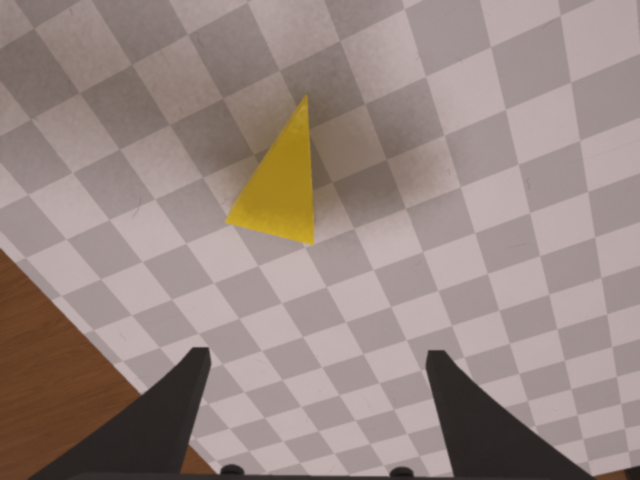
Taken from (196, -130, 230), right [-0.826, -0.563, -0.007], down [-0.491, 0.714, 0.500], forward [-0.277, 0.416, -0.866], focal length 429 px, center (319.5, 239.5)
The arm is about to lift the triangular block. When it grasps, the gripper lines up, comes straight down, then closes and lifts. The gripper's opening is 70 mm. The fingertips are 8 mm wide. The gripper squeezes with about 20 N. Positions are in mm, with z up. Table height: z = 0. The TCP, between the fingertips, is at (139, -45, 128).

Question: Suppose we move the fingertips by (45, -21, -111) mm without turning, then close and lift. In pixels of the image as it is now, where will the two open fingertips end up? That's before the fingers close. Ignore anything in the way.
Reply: (200, 128) and (340, 130)

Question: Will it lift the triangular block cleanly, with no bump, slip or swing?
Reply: Yes.

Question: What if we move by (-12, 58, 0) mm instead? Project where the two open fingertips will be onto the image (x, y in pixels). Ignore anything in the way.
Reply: (169, 457) and (350, 459)

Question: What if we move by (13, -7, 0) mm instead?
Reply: (183, 324) and (410, 327)
